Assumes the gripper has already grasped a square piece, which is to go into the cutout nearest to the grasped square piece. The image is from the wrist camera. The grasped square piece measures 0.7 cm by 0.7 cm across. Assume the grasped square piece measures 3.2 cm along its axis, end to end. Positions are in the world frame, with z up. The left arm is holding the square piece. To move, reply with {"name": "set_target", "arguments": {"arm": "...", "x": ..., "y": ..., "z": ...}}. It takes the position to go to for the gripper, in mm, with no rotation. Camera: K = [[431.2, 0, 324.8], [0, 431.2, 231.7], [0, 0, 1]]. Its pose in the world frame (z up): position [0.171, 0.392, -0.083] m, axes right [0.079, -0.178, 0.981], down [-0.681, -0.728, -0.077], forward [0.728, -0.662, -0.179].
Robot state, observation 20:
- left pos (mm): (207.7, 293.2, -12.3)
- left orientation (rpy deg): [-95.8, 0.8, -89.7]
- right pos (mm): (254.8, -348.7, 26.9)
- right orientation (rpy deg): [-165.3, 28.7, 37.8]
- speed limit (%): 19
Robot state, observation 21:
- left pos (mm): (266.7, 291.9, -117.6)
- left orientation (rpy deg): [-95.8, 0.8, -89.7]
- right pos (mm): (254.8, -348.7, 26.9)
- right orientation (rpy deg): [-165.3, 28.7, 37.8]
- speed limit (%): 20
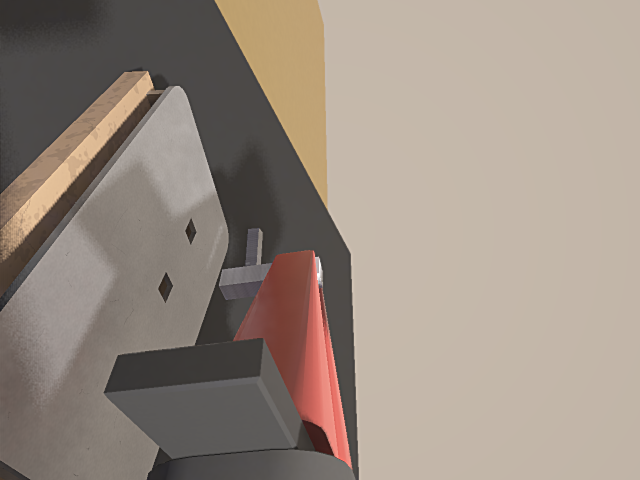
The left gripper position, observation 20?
(207.7, 293.2, -12.3)
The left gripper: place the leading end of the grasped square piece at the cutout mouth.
{"name": "set_target", "arguments": {"arm": "left", "x": 265.6, "y": 293.6, "z": -136.9}}
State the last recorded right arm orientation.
[-165.3, 28.7, 37.8]
